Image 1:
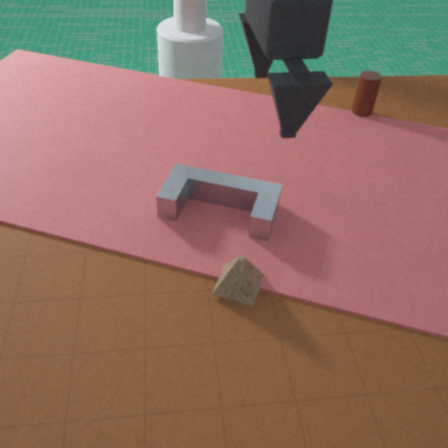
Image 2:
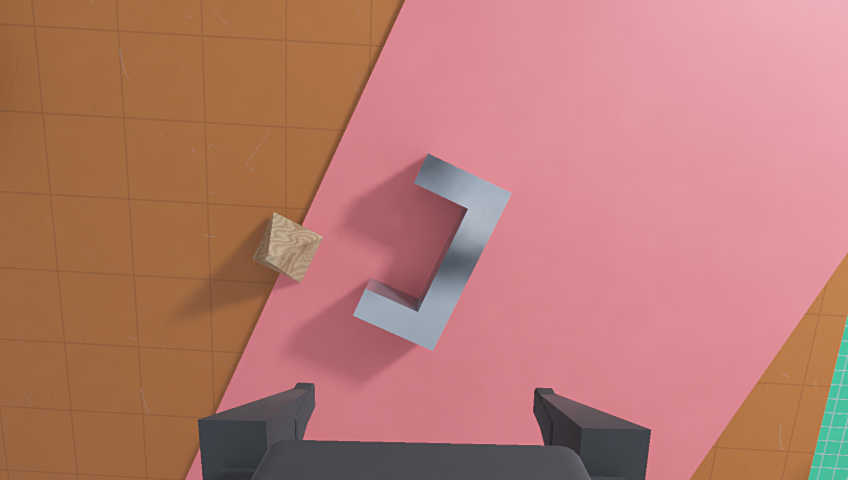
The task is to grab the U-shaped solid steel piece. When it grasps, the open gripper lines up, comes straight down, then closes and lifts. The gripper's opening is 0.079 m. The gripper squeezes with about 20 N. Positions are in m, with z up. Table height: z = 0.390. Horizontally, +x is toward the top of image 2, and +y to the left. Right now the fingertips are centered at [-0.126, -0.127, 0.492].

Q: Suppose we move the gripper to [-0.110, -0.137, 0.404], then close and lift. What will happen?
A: A finger hits the U-shaped solid steel piece on the way in.

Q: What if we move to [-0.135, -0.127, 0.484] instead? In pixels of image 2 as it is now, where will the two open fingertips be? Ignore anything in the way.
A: [321, 405] and [527, 410]

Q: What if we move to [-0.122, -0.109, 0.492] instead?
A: [264, 382] and [482, 387]

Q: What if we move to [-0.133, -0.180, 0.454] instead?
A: [453, 364] and [629, 368]

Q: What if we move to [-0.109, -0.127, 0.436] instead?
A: [343, 301] and [507, 304]
